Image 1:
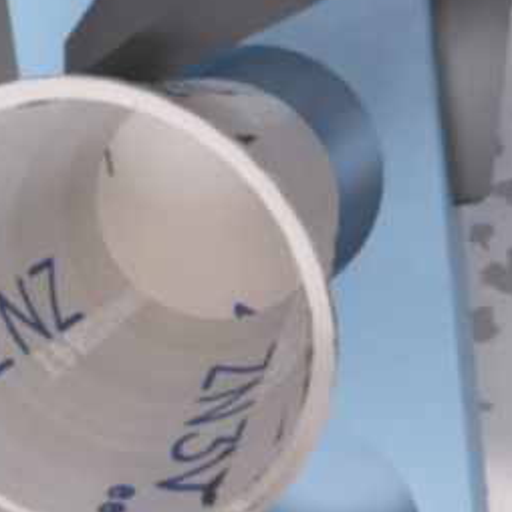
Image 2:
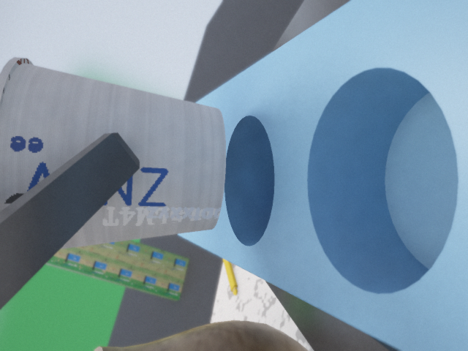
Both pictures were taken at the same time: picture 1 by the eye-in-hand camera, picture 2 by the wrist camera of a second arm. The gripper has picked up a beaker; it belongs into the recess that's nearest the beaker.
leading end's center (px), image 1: (209, 205)
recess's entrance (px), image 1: (246, 178)
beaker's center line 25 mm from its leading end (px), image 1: (161, 249)
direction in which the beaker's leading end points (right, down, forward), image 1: [0.44, -0.33, 0.83]
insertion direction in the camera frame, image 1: [0.43, -0.21, 0.88]
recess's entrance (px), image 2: (245, 180)
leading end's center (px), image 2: (213, 168)
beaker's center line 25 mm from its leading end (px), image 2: (136, 164)
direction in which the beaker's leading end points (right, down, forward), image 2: [0.97, 0.05, 0.23]
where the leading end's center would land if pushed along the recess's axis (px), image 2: (242, 169)
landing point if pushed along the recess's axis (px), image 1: (225, 197)
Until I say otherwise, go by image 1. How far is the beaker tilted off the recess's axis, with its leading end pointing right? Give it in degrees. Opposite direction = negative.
1
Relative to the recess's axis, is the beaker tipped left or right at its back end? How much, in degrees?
1° left
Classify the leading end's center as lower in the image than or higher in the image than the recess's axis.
lower
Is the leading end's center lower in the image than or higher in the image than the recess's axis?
lower
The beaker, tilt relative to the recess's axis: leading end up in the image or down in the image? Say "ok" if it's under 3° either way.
up
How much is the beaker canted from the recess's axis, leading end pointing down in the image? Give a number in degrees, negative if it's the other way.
-8
